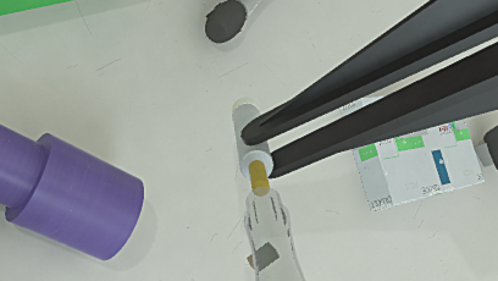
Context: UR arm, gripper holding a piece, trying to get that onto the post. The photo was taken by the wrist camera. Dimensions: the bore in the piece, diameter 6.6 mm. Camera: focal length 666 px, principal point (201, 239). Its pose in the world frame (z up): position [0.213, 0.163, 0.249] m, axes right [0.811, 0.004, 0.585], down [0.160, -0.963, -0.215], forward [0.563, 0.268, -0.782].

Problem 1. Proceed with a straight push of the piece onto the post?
Yes. It's lined up and straight, so slide it straight on.
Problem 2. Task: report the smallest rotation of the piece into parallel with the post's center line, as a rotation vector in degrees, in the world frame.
[0, 0, 0]
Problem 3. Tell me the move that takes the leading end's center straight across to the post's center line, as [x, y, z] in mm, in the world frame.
[0.2, -0.1, 0.0]
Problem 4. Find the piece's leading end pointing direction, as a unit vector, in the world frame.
[0.41, 0.70, -0.58]
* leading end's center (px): (263, 202)
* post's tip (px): (261, 189)
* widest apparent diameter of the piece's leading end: 36 px
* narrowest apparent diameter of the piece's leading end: 32 px
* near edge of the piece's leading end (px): (260, 186)
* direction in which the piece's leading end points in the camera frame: [-0.01, -0.49, 0.87]
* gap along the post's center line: 10.0 mm
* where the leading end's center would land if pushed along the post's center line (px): (260, 189)
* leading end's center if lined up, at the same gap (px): (263, 202)
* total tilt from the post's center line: 0°
